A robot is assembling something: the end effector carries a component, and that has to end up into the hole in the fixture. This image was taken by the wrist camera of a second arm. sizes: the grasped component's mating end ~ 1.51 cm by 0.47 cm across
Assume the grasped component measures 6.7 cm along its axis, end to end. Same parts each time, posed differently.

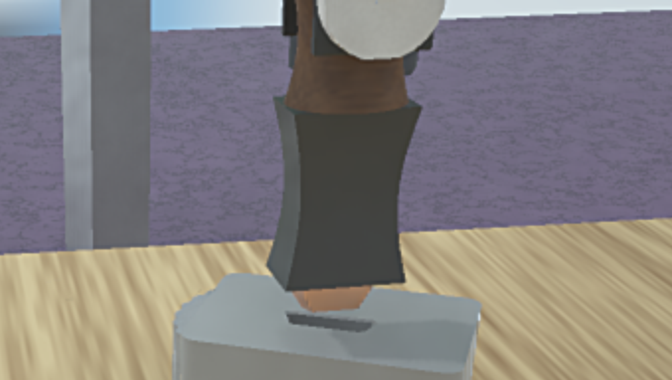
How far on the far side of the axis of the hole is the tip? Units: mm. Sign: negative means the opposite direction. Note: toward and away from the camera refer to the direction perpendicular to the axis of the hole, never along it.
-4.7
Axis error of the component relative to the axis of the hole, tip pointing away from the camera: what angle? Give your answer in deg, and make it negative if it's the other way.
-1
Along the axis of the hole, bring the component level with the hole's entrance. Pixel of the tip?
(330, 331)

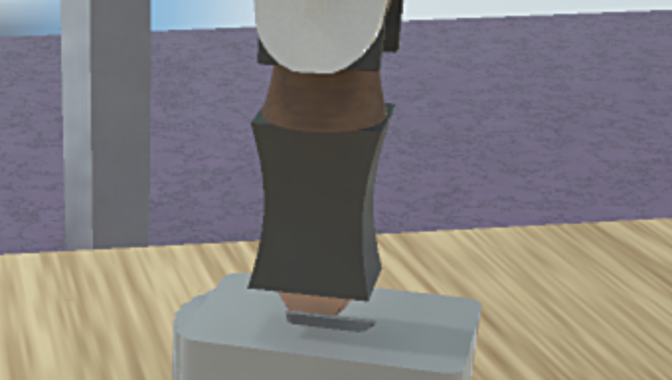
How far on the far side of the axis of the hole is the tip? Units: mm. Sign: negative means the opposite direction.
-2.2
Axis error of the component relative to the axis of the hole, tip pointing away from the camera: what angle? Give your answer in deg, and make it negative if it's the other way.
5
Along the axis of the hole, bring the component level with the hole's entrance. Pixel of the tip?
(312, 325)

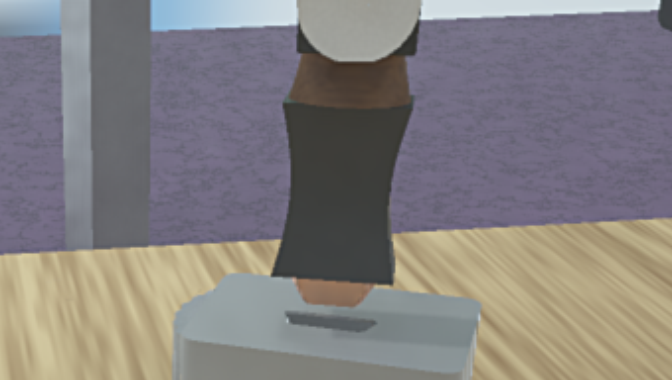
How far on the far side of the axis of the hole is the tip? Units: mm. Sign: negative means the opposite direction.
-0.2
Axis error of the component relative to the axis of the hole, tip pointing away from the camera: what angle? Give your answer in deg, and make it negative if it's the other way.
-4
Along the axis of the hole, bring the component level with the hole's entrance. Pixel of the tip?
(329, 322)

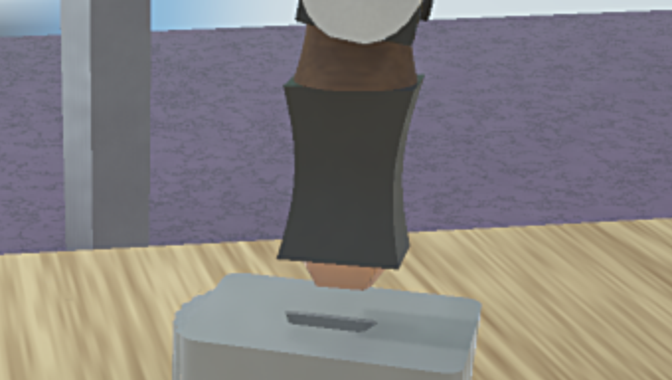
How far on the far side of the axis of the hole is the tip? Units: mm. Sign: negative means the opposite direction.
-0.1
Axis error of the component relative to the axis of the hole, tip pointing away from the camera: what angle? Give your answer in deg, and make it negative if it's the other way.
-1
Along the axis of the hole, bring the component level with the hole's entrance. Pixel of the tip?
(338, 322)
